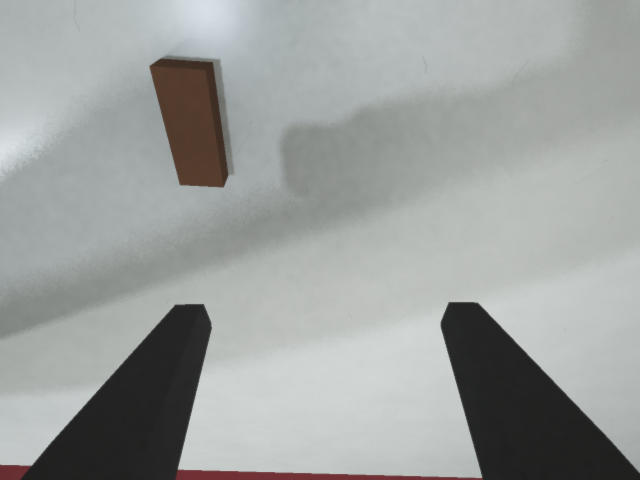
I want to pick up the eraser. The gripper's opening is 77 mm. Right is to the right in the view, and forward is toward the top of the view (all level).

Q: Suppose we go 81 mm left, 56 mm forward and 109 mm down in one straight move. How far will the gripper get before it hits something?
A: About 117 mm
